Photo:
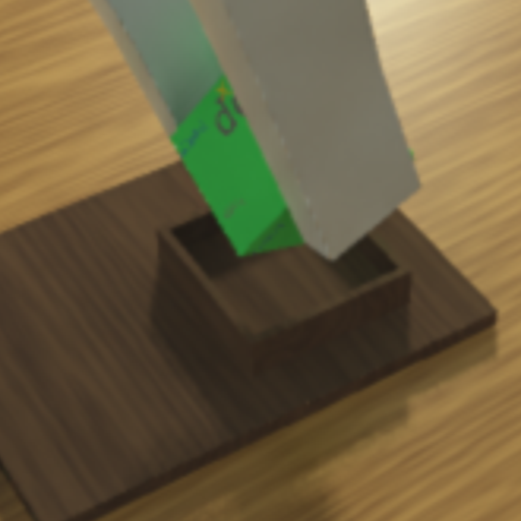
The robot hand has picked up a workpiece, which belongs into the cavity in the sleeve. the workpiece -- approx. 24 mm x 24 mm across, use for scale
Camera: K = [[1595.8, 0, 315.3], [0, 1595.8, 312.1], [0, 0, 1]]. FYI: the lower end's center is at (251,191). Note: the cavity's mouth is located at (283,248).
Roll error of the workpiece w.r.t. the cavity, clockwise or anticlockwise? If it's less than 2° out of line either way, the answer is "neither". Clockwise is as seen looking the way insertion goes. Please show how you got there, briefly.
Across its lower end, its midline runs from (219,138) to (285,245)
Matched to the cavity, that would run from (223,137) to (280,246)
So it's rolled about 5° anticlockwise
Answer: anticlockwise
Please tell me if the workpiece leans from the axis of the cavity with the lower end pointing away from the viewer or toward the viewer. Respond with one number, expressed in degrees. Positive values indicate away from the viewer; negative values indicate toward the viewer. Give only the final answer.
2
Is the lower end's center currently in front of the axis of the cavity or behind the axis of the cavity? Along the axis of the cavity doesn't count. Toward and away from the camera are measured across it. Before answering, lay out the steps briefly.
Lower end at (251,191), cavity at (283,248)
Gap along the axis ≈ 15.7 mm
Pushed straight in, it lands at (252,256)
Its miss has a component of 7.4 px toward the viewer
Scale that way ≈ 3.99 px/mm
Offset = 7.4 / 3.99 = 1.9 mm
Answer: in front
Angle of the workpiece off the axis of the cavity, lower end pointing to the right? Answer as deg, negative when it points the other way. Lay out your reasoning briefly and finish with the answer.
Lower end at (251,191)
10 mm back along its center line: (284,155)
If it were straight, that would be at (251,147)
The difference has a component of 33.4 px to the right
At about 6.03 px/mm, that's 33.4 / 6.03 = 5.5 mm
Its top leans asin(5.5 / 10) = 33° that way, so its lower end points to the left
Answer: -33
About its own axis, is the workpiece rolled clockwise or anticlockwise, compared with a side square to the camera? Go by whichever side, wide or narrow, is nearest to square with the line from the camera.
clockwise
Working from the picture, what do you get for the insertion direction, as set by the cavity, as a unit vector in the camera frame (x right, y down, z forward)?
[-0.02, 0.68, 0.74]
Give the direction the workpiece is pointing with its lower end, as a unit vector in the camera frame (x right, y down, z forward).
[-0.57, 0.54, 0.62]
